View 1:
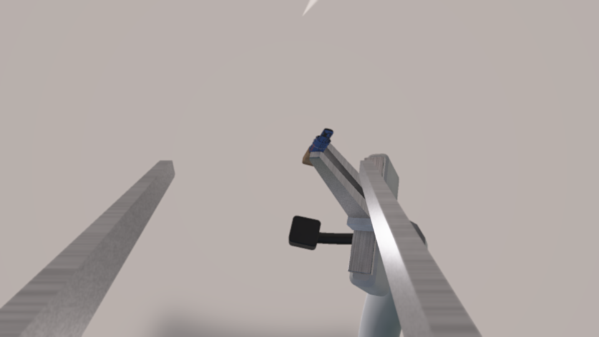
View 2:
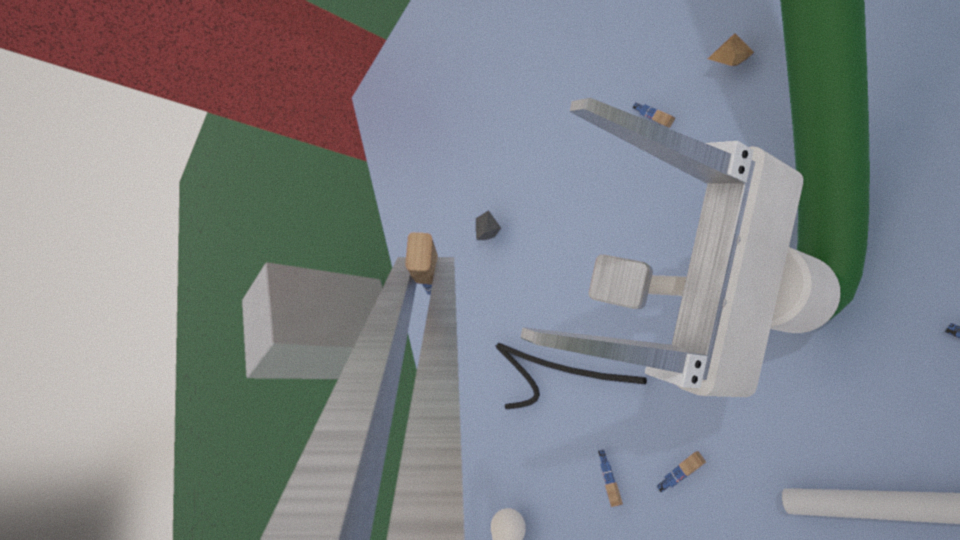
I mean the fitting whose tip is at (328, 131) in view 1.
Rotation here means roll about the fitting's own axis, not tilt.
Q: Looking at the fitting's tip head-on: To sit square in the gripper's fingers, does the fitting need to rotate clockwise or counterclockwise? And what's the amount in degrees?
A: 3° clockwise

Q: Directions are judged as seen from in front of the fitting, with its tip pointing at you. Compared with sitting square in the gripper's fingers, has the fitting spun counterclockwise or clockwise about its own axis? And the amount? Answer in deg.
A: 3° counterclockwise
